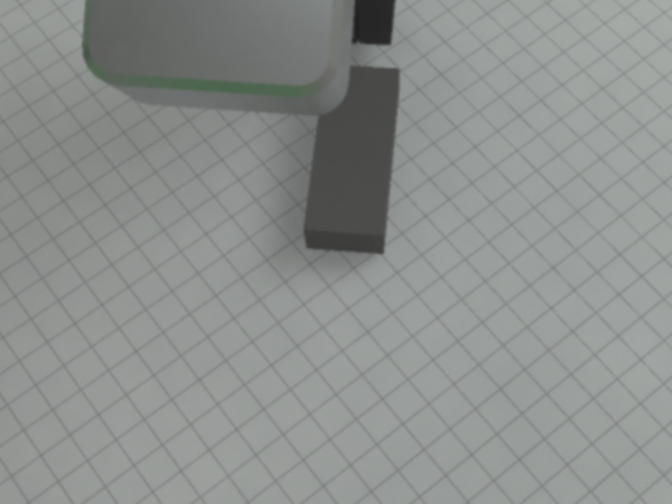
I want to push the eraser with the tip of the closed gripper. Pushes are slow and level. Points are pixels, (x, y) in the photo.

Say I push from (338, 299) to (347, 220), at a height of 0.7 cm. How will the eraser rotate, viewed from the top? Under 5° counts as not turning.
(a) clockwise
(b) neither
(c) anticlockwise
b
